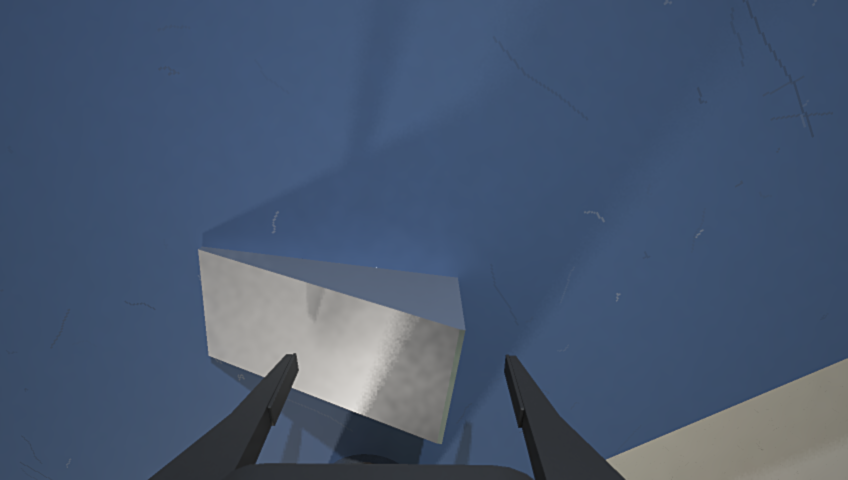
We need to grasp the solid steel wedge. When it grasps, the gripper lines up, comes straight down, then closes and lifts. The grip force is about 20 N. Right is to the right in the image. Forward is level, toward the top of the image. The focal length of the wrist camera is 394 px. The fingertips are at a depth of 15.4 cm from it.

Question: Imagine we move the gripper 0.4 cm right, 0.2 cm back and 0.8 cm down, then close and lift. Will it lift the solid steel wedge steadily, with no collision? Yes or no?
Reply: No

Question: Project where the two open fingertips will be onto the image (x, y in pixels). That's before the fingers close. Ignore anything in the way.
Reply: (314, 352) and (511, 353)

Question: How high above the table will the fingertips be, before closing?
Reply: 2.1 cm

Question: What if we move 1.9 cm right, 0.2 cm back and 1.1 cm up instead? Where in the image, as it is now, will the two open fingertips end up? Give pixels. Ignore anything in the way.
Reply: (341, 386) and (562, 388)

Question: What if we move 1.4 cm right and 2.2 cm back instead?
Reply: (338, 404) and (534, 405)

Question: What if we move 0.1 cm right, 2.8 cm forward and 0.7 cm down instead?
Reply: (297, 290) and (509, 291)
